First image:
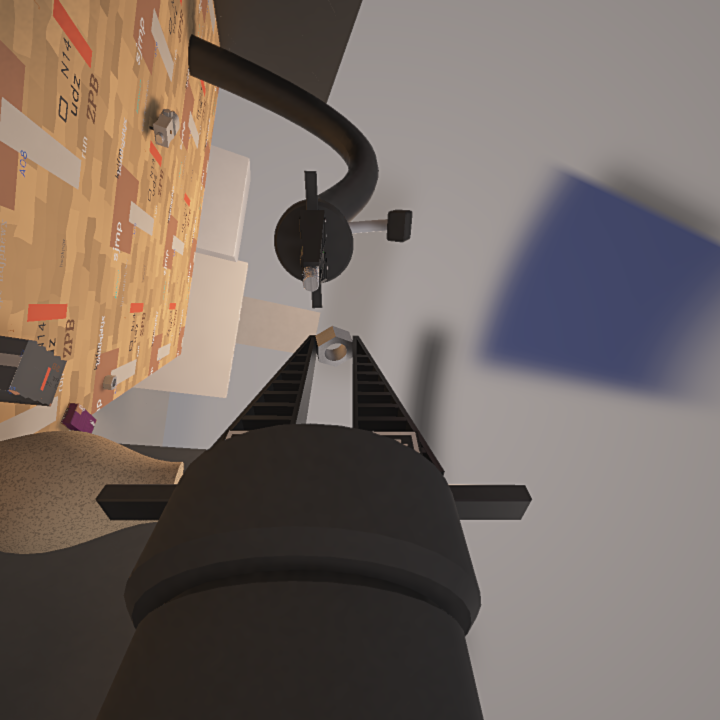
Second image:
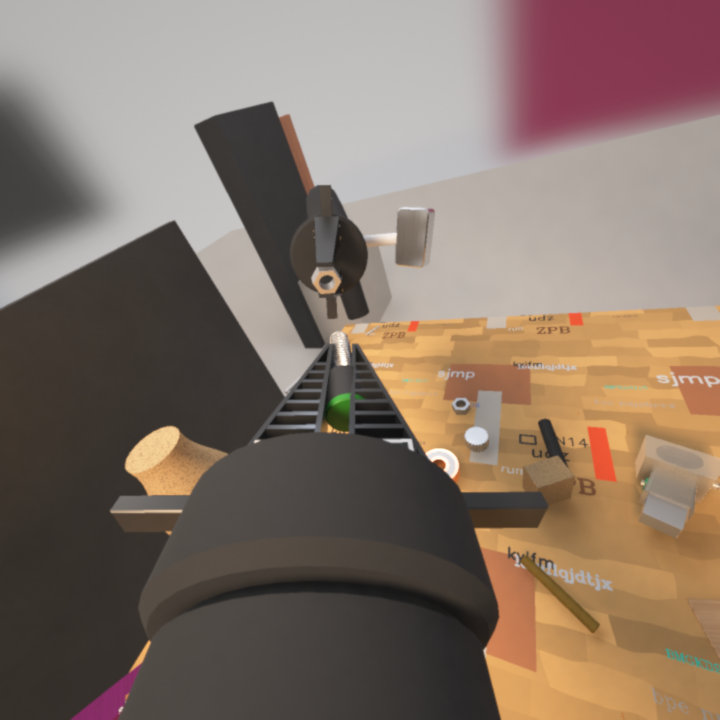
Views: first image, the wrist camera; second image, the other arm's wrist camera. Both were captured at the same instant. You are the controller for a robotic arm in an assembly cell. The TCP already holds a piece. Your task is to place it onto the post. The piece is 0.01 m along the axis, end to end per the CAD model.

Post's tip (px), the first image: (310, 284)
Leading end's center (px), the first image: (332, 340)
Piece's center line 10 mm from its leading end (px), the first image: (335, 352)
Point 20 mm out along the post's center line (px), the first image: (310, 296)
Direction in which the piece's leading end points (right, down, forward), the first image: [-0.25, -0.67, 0.70]
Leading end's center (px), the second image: (327, 282)
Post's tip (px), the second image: (339, 339)
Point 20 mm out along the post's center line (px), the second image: (337, 325)
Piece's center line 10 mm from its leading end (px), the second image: (325, 276)
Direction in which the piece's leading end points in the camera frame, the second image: [0.21, 0.65, -0.73]
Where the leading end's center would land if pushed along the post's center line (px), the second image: (329, 320)
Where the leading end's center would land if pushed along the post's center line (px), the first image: (329, 290)

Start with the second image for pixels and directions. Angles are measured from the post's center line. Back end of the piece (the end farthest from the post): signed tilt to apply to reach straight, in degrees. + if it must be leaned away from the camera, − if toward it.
9.2°

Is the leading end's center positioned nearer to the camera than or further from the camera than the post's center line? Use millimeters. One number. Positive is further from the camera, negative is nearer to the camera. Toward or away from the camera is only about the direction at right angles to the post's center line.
-13.5

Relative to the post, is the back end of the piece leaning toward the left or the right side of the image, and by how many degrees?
Toward the left side, 5.3 degrees

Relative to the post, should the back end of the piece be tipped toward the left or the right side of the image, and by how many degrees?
Toward the right side, 5.3 degrees

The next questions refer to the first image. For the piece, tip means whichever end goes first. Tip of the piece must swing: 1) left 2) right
2

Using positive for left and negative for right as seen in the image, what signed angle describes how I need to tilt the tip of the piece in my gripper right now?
-9.2°

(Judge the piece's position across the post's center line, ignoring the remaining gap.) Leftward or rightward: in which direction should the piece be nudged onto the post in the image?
Leftward

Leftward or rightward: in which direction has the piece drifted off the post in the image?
Rightward
